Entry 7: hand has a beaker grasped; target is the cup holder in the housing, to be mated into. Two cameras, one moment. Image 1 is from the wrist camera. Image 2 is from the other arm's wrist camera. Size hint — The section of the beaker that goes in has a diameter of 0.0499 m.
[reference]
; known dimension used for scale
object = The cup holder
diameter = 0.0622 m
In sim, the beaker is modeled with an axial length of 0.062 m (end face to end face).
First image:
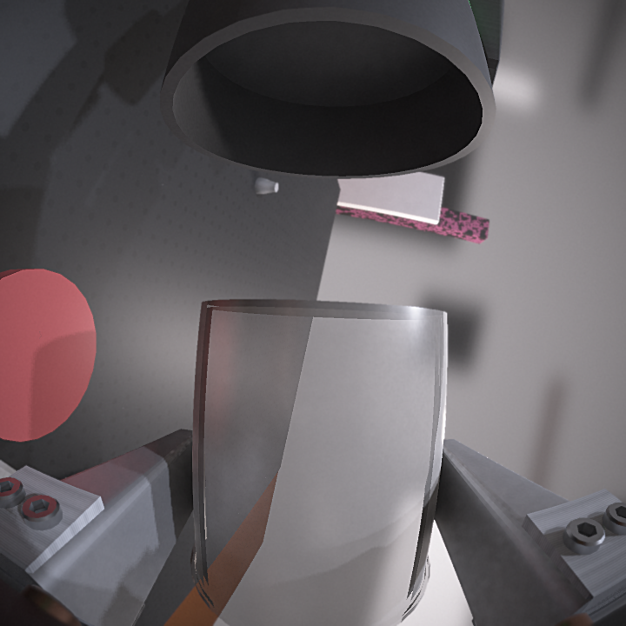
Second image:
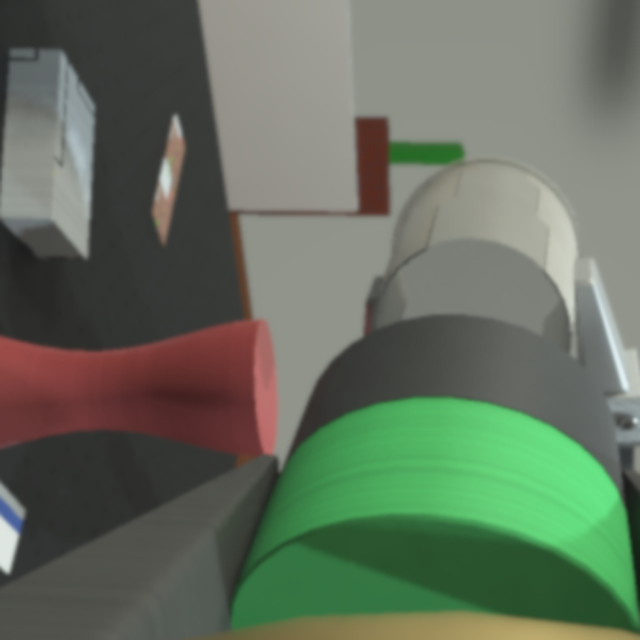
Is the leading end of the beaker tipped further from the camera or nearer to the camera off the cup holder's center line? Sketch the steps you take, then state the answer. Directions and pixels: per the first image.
Leading end at x=323, y=309
50 mm back along its center line: x=313, y=521
If it were straight, that would be at x=314, y=507
The difference has a component of 15.7 px nearer to the camera
At about 2.51 px/mm, that's 15.7 / 2.51 = 6.3 mm
Its back end leans asin(6.3 / 50) = 7° that way, so its leading end points further from the camera
Answer: further
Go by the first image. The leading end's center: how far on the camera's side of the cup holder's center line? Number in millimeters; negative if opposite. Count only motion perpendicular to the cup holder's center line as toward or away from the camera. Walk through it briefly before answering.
The first image: leading end at x=323, y=309, cup holder at x=327, y=127
The second image: leading end at x=470, y=339, cup holder at x=458, y=453
Let g be the gap along the axis, d the offset away from the first image's camera, and s the offset to the right in the first image
s ≈ 0.7 mm
In the first image it looks 35.8 mm out along the axis: 0.88 g + 0.47 d = 35.8
In the second image it looks 28.3 mm out along the axis: 0.64 g + 0.74 d + 0.17 s = 28.3
Solving: g = 37.8 mm, d = 5.4 mm
Answer: -5.4
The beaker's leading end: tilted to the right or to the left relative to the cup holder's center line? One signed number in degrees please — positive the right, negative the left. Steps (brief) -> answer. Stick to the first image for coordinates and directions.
Leading end at x=323, y=309
50 mm back along its center line: x=313, y=521
If it were straight, that would be at x=314, y=507
The difference has a component of 0.5 px to the left
At about 4.09 px/mm, that's 0.5 / 4.09 = 0.1 mm
Its back end leans asin(0.1 / 50) = 0° that way
Answer: 0
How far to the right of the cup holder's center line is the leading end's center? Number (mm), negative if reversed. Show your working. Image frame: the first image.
Leading end at x=323, y=309, cup holder at x=327, y=127
Gap along the axis ≈ 37.9 mm
Pushed straight in, it lands at x=330, y=138
Its miss has a component of 3.2 px to the right
Scale that way ≈ 4.71 px/mm
Offset = 3.2 / 4.71 = 0.7 mm
Answer: +0.7
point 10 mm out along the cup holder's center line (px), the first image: x=325, y=171
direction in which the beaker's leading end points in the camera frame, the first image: [0.05, -1.00, 0.04]
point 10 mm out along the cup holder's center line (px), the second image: x=461, y=424
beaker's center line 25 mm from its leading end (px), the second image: x=477, y=301
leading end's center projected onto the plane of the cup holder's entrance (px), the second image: x=458, y=434
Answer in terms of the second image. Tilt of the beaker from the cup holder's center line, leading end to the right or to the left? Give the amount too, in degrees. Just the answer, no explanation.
left, 1°
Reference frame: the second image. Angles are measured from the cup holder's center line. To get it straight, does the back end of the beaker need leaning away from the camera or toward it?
Toward the camera
